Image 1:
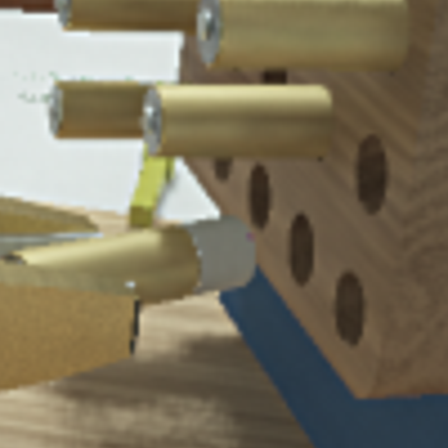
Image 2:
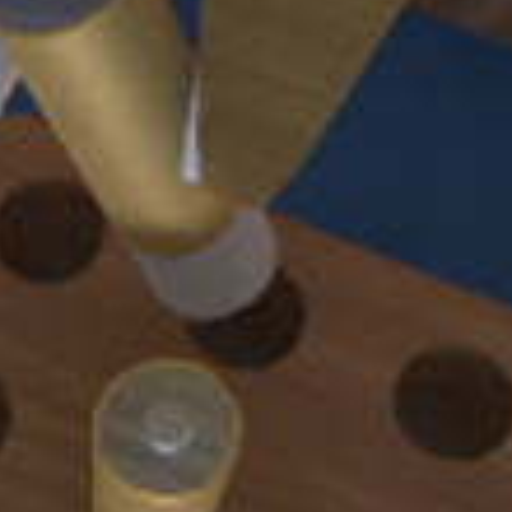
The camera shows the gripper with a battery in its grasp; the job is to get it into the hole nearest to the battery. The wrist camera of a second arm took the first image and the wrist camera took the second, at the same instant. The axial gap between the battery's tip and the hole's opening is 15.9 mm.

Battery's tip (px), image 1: [234, 250]
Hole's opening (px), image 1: [301, 249]
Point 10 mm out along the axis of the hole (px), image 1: [254, 250]
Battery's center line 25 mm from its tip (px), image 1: [129, 270]
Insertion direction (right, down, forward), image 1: [0.96, 0.02, 0.27]
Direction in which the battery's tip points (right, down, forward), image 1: [0.80, -0.08, 0.59]
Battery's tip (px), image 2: [214, 263]
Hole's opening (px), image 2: [245, 314]
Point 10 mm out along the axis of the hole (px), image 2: [254, 283]
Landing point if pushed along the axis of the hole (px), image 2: [203, 314]
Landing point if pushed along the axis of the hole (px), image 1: [310, 249]
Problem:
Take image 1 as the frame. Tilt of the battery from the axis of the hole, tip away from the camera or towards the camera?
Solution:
Away
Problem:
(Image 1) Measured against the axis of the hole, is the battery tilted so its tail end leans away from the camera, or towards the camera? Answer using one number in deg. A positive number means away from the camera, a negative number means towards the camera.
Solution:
-20
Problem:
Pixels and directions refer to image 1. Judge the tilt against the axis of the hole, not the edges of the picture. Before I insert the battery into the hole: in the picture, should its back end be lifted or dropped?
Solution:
Lifted
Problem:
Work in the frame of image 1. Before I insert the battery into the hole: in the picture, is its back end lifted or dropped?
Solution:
Dropped
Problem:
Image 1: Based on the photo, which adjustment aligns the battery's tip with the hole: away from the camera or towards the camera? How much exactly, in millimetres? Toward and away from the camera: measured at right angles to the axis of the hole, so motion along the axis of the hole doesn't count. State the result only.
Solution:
Away, 5.1 mm
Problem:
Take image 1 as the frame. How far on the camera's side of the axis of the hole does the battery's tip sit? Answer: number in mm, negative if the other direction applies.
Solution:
5.1
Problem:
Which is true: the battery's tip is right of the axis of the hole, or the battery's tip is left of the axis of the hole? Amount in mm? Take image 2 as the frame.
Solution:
Left, 5.0 mm
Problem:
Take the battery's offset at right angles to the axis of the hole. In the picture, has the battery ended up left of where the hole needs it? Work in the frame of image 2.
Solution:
Yes
